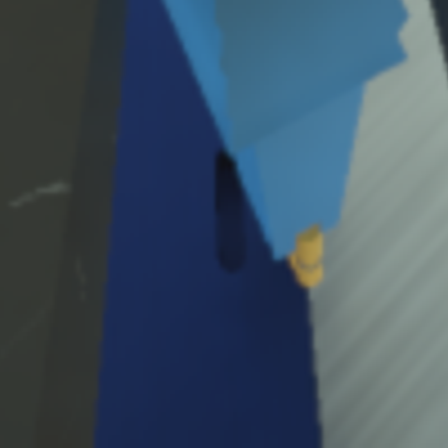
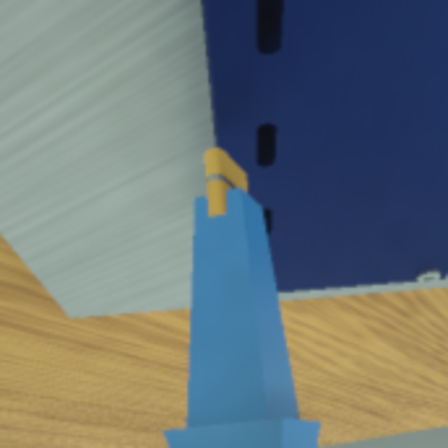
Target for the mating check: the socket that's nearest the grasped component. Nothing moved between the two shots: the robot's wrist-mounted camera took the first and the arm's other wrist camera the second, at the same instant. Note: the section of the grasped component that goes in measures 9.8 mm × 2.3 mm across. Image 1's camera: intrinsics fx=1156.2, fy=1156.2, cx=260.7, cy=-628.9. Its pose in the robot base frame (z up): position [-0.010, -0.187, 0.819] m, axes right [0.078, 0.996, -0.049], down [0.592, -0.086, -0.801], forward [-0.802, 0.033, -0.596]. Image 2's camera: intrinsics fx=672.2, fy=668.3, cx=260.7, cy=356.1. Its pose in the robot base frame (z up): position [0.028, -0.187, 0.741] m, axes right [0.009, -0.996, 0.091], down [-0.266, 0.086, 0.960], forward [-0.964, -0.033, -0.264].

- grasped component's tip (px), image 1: (290, 228)
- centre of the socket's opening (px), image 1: (229, 207)
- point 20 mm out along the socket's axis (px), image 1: (214, 119)
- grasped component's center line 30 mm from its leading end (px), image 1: (276, 37)
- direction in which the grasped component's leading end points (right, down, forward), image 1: [0.05, 0.86, 0.50]
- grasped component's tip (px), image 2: (226, 163)
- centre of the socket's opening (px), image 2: (266, 146)
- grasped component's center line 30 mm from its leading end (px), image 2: (244, 397)
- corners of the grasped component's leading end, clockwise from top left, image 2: (202, 150), (219, 146), (247, 174), (232, 178)
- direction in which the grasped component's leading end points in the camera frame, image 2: [-0.08, -0.98, 0.16]
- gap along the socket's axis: 0.0043 m
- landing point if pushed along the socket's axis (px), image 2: (223, 133)
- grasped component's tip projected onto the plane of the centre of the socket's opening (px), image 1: (292, 245)
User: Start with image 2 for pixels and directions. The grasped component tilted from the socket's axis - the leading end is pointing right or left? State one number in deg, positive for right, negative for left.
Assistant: 0.8
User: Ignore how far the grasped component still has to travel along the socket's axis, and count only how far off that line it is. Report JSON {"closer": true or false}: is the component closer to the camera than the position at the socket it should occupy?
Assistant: {"closer": true}
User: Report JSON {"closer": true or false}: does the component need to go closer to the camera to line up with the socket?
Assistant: {"closer": false}
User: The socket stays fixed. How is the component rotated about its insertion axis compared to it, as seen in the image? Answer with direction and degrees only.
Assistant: counterclockwise 21.5 degrees
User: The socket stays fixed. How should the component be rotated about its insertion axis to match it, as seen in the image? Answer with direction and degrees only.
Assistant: clockwise 21.5 degrees
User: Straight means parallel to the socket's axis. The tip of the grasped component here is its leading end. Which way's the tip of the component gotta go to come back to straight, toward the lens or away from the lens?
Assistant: Away
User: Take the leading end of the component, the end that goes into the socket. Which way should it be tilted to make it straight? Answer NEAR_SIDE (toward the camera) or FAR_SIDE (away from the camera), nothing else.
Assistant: FAR_SIDE
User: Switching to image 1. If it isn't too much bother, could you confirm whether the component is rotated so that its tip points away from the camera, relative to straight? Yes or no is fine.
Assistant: No
